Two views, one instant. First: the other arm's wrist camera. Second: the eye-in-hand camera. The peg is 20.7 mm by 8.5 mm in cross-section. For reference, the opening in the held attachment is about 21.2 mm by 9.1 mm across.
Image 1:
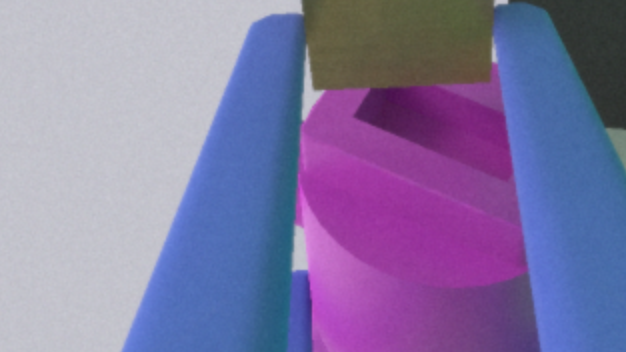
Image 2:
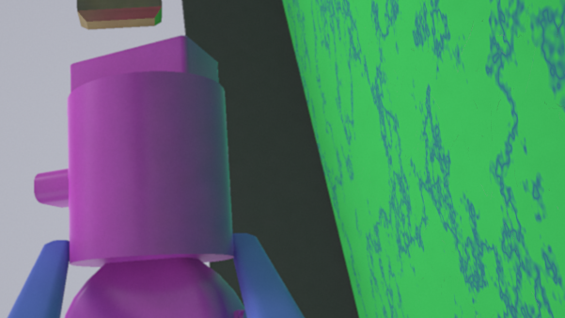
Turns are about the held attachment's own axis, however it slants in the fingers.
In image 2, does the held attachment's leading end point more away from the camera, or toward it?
away
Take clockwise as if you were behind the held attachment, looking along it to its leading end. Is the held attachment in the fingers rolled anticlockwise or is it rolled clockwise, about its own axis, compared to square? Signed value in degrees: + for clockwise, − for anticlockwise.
-28.6
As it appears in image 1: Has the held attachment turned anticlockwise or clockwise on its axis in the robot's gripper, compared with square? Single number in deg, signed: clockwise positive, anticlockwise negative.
28.6
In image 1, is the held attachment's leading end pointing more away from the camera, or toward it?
toward
